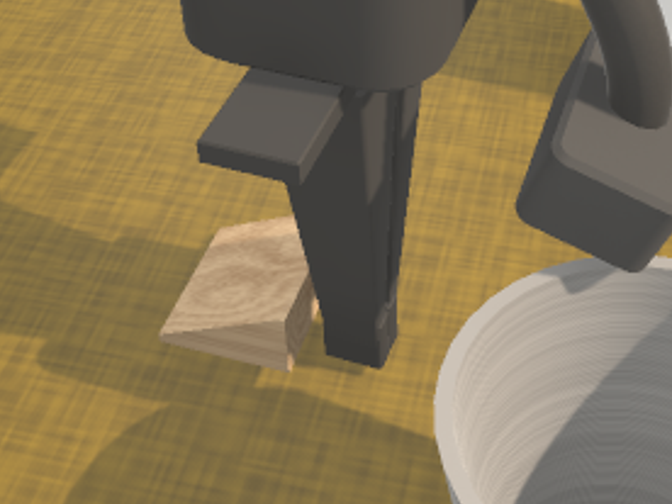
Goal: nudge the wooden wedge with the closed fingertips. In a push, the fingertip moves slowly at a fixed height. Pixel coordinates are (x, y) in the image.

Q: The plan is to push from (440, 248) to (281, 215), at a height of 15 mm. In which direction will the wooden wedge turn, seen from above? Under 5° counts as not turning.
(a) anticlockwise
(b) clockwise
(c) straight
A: a
